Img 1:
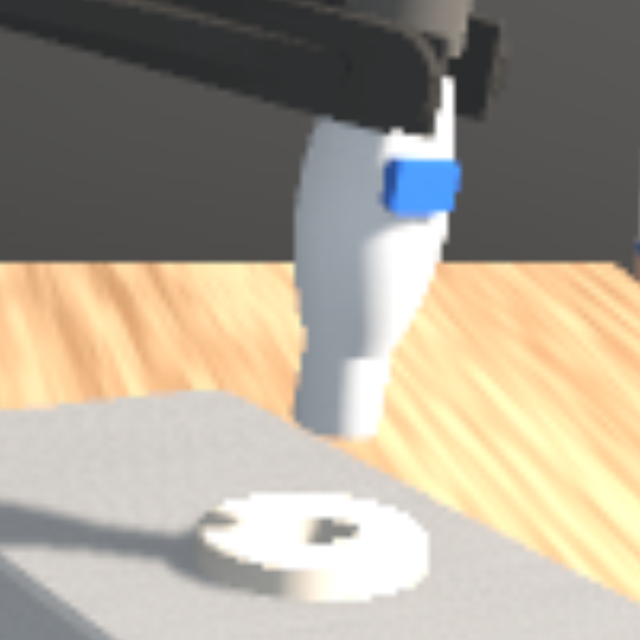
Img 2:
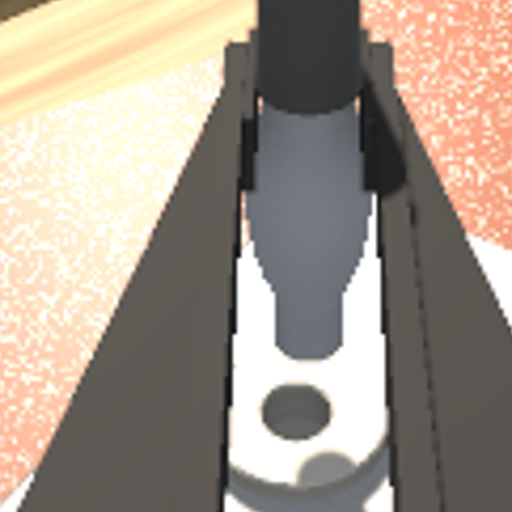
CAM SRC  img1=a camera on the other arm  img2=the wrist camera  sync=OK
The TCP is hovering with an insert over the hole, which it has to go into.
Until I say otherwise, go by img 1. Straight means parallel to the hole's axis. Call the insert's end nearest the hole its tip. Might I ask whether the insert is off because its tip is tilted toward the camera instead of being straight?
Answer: No
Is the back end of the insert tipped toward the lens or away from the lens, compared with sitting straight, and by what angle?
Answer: Toward the lens, 3.9°
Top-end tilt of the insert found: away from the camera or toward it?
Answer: The top end is tilted 3.9° toward the camera.
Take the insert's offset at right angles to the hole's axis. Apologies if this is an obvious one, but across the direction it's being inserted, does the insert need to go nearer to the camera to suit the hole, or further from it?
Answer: further
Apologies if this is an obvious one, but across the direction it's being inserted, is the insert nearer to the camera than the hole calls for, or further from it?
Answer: nearer
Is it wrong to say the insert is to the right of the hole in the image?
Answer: No
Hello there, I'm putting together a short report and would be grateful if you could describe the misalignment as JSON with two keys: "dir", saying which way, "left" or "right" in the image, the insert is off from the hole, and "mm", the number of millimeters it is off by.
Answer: {"dir": "right", "mm": 2}
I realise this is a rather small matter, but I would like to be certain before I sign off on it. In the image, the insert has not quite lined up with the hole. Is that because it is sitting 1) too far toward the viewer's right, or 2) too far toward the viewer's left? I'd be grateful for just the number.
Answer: 1
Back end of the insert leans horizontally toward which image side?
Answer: Right
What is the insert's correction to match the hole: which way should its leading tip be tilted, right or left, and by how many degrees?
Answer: Right, 7.0 degrees
